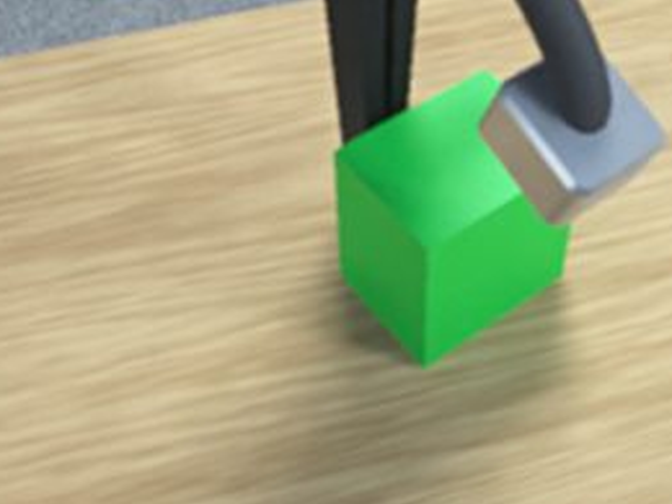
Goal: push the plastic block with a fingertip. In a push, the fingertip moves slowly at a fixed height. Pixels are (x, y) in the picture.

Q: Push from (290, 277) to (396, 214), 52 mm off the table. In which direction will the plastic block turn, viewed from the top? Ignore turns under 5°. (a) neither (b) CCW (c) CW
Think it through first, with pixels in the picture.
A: In the picture, it goes mostly right.
The center of mass is at (454, 217). Projected to the push's height, it's at (456, 180).
The push's line passes through the center of mass.
Pushing right, through the center of mass, slides it with almost no turn.
Answer: a
